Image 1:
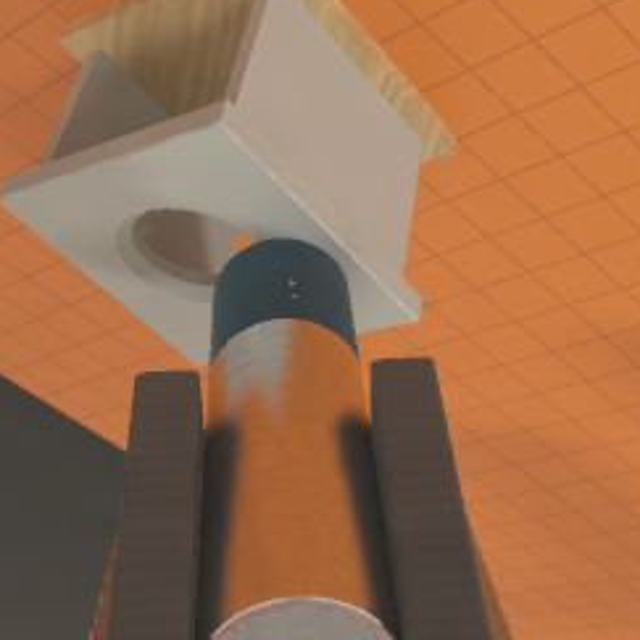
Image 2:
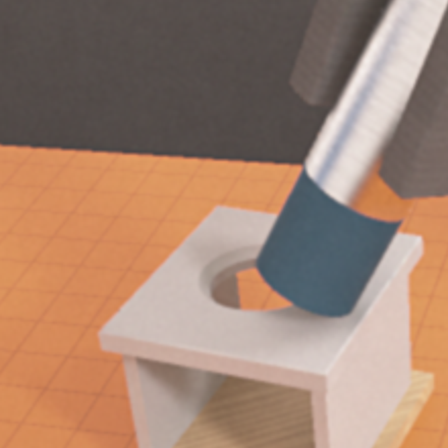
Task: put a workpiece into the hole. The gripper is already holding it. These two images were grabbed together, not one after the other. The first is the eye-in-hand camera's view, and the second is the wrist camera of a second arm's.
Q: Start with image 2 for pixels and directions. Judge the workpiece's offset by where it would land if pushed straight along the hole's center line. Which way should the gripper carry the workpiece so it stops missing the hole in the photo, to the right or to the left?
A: It should carry it to the left.
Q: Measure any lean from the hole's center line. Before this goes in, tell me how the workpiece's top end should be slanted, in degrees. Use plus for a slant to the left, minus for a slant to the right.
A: +29.5°
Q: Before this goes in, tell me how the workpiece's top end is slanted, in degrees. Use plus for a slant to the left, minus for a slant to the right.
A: -29.5°
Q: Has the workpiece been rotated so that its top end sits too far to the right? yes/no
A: yes
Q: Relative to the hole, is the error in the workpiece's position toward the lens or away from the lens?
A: Toward the lens
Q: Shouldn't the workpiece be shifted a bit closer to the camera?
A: No
